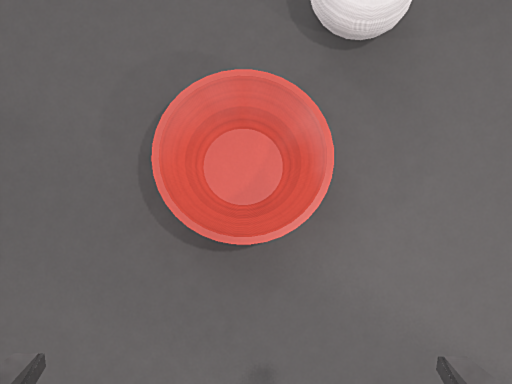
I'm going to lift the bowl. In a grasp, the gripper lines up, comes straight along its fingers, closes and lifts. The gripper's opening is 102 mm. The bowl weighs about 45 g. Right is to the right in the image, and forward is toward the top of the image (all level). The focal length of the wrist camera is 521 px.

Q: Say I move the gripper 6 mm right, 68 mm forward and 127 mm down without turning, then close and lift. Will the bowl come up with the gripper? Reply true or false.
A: false

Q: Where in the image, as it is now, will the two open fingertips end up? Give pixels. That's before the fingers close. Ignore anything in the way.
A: (157, 201) and (350, 203)
